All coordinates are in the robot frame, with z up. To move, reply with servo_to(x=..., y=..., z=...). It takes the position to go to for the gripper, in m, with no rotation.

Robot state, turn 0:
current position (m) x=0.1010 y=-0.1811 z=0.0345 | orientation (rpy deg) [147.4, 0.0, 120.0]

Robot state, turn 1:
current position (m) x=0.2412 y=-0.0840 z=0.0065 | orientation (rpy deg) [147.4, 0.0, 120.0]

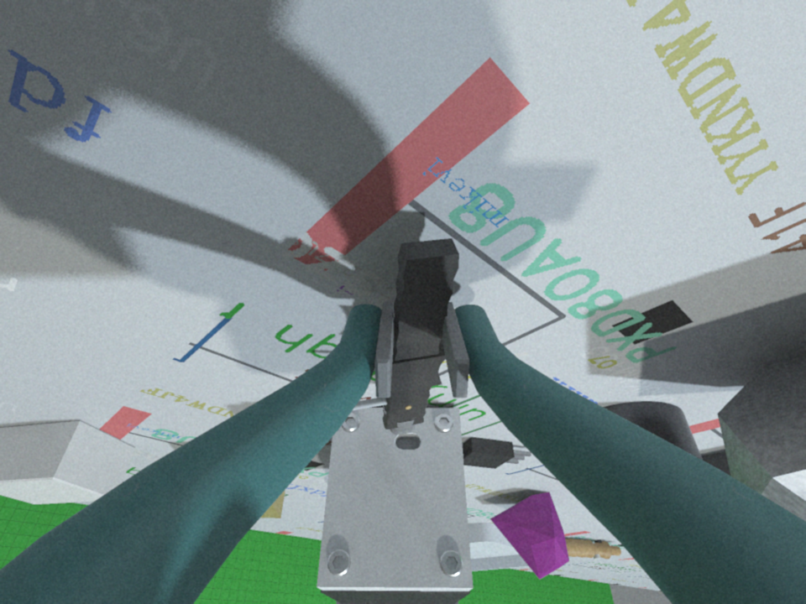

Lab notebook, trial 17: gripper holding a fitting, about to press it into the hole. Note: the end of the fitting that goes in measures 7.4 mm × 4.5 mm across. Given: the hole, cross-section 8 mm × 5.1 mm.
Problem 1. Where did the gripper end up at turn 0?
x=0.1010 y=-0.1811 z=0.0345
